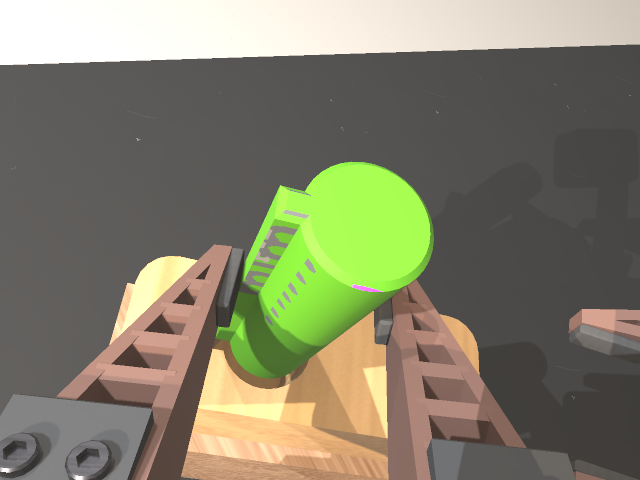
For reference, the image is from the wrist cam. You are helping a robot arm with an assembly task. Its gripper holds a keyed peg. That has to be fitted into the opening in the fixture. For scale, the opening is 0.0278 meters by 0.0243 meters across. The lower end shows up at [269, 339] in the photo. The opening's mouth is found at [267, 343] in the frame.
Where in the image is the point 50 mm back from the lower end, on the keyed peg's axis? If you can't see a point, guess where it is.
[321, 278]

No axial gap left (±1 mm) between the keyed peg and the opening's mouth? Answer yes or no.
Yes

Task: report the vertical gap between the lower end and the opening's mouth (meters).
0.0007 m

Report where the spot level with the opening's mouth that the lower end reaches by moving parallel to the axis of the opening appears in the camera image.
[268, 339]

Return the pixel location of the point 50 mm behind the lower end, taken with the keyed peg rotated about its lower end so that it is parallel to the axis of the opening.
[329, 267]

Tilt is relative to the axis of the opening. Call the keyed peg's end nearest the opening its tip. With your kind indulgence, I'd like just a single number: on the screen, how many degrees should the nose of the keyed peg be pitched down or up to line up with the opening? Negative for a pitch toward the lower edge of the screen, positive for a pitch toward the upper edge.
-3°

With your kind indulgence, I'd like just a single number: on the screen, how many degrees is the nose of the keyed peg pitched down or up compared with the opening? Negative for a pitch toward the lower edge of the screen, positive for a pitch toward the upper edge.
+3°

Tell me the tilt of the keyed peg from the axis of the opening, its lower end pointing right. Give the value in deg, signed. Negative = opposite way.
2

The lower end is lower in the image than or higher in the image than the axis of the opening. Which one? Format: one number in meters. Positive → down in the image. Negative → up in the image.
-0.0009

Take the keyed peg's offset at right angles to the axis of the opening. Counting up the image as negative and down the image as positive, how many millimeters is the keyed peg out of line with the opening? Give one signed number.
-0.9 mm
